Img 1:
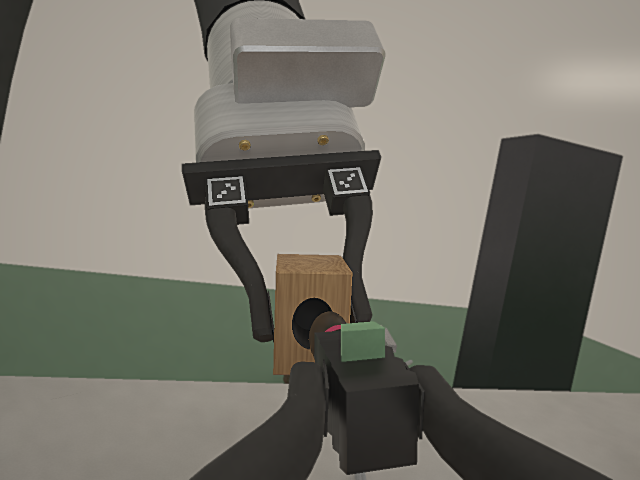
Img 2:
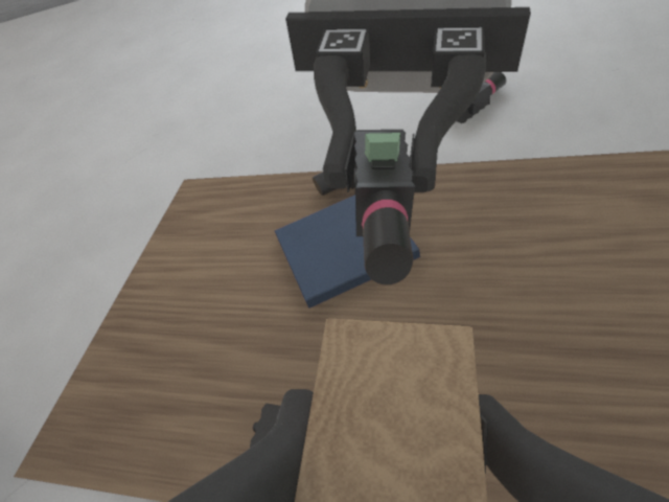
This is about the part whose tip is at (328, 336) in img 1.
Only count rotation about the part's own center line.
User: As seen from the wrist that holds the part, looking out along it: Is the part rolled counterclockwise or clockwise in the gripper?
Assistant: counterclockwise
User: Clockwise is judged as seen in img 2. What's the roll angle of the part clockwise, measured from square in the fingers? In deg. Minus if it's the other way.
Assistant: 3
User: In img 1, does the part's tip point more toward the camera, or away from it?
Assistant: away
